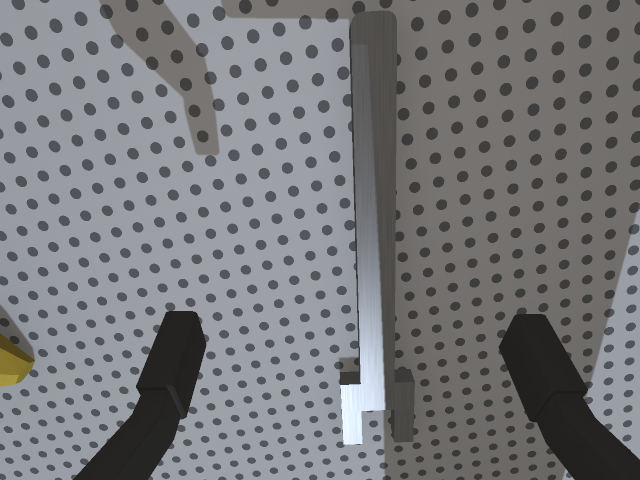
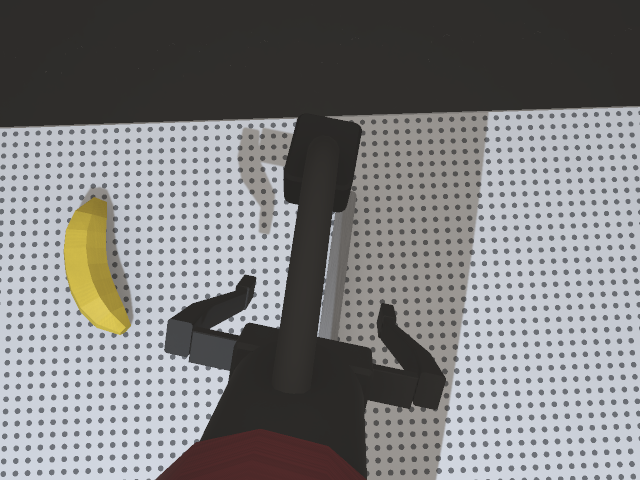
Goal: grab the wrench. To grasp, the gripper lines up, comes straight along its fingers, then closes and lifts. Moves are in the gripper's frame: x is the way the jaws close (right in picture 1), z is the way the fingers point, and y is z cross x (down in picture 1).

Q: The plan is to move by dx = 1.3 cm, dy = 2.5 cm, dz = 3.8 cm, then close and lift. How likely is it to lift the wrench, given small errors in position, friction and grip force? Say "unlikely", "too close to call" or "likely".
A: too close to call

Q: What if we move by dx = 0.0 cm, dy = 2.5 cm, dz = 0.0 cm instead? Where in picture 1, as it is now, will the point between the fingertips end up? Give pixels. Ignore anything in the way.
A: (349, 378)

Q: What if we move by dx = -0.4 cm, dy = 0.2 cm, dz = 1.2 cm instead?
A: (337, 303)

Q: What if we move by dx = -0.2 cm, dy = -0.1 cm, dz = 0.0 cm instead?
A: (346, 329)

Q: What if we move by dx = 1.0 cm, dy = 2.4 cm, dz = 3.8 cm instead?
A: (368, 290)

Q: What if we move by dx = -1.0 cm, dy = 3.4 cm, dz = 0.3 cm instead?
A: (319, 383)
